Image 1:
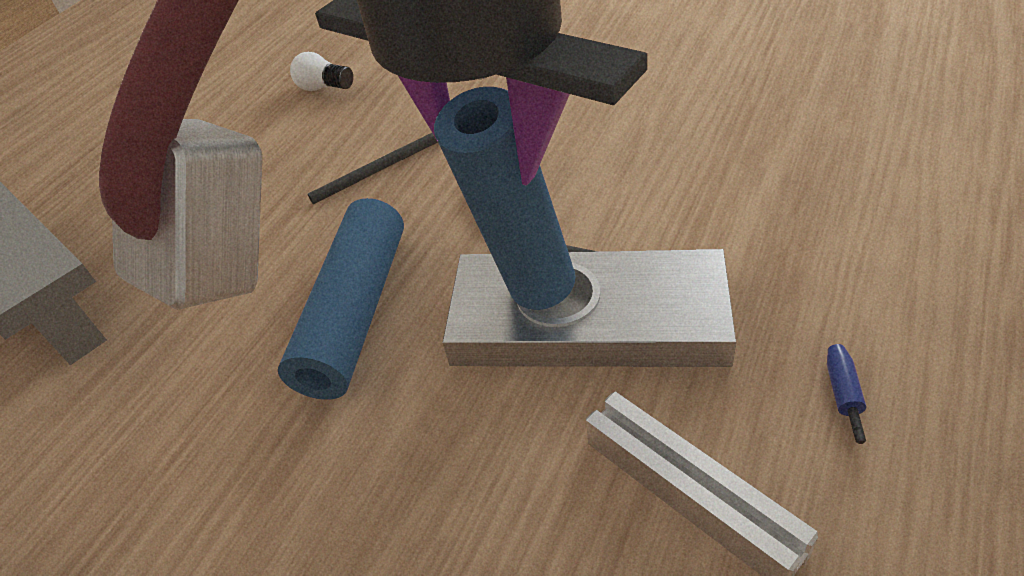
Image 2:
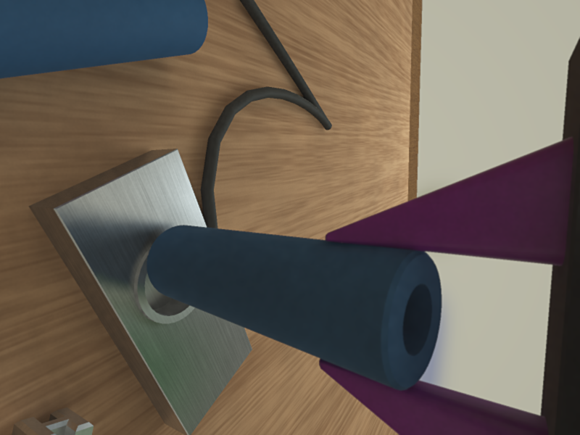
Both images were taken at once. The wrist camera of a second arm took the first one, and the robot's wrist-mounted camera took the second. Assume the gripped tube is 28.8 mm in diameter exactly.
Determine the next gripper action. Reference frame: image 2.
Swing the gripped tube's rear end 2° toward the top of the picture and 12° further from the camera, pivoting on its tip. Move the gripped tube 7.3 mm toward the bottom of the picture and 2.3 mm further from the camera. Then slide it straight in.
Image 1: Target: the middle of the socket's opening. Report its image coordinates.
(557, 291)
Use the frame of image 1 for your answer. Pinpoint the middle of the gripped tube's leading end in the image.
(541, 280)
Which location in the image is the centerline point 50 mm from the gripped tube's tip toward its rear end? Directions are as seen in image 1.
(511, 205)
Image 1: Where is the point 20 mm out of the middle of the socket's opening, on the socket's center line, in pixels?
(553, 257)
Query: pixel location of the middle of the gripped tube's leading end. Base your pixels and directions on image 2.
(182, 261)
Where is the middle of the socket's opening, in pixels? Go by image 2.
(176, 279)
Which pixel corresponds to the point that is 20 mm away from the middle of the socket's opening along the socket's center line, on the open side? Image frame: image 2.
(213, 287)
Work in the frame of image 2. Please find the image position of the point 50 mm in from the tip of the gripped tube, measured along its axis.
(269, 282)
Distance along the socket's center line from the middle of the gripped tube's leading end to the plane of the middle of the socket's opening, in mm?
3.1 mm
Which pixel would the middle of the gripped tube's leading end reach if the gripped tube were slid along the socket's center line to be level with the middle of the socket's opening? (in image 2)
(177, 260)
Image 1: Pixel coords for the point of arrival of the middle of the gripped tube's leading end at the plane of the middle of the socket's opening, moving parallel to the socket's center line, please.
(542, 285)
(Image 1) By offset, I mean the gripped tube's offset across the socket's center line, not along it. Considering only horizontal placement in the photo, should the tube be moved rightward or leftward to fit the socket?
It should be moved rightward.
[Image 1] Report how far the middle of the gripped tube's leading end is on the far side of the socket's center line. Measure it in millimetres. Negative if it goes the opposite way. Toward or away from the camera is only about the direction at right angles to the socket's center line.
4.6
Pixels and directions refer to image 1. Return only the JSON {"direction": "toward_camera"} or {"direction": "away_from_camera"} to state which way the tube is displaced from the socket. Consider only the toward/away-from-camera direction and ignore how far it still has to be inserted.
{"direction": "away_from_camera"}
